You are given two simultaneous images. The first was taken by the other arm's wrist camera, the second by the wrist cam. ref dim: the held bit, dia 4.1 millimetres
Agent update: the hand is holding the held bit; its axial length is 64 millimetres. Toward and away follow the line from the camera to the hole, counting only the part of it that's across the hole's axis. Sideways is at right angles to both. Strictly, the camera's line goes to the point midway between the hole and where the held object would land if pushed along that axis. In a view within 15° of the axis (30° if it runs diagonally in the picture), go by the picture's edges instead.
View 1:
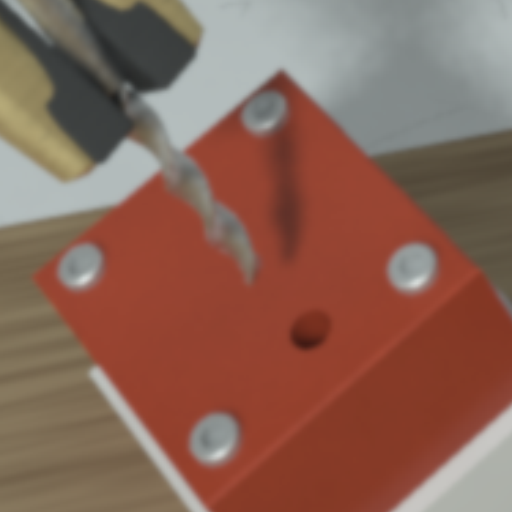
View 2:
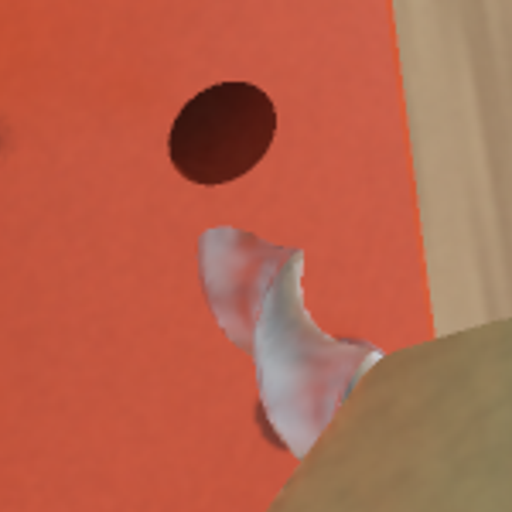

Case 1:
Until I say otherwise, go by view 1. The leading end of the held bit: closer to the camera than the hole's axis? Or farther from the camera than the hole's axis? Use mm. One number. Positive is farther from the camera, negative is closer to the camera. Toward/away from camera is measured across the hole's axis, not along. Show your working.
View 1: leading end at [253, 269], hole at [310, 329]
View 2: leading end at [239, 253], hole at [223, 133]
Let g be the gap along the axis, d the offset away from view 1's camera, and s the offset to the right in view 1
s ≈ -1.0 mm
In view 1 it looks 9.0 mm out along the axis: 0.64 g + 0.77 d = 9.0
In view 2 it looks 4.6 mm out along the axis: 0.4 g - 0.42 d - 0.82 s = 4.6
Solving: g = 11.6 mm, d = 2.0 mm
So: 2.0

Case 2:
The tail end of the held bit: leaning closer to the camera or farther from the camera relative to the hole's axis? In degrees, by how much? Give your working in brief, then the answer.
Leading end at [253, 269]
30 mm back along its center line: [130, 112]
If it were straight, that would be at [132, 113]
The difference has a component of 2.3 px farther from the camera
At about 6.84 px/mm, that's 2.3 / 6.84 = 0.3 mm
Its tail end leans asin(0.3 / 30) = 1° that way, so its leading end points closer to the camera
So: 1 deg farther

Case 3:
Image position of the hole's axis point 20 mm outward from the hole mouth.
[237, 233]

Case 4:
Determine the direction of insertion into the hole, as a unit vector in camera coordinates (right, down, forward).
[0.37, 0.65, 0.66]

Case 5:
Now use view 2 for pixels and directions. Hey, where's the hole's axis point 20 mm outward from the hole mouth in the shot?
[339, 286]

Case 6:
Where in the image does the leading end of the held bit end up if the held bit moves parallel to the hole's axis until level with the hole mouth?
[181, 166]

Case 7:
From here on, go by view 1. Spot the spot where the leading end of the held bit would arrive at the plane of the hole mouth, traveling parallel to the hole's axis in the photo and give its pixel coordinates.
[295, 324]

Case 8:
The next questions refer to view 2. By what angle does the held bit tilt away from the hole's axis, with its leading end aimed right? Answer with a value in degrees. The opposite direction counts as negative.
1

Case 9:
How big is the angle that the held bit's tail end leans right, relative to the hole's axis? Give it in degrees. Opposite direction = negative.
-1
